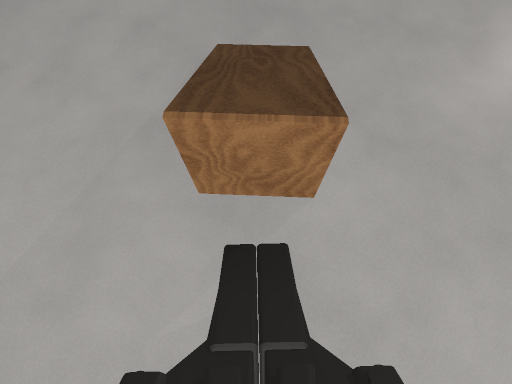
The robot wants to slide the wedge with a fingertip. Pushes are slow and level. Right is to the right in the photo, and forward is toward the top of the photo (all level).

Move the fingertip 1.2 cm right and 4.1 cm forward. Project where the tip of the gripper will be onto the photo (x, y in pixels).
(289, 162)

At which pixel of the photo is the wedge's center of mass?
(259, 111)

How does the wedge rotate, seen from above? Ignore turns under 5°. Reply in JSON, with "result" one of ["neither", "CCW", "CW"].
{"result": "CCW"}
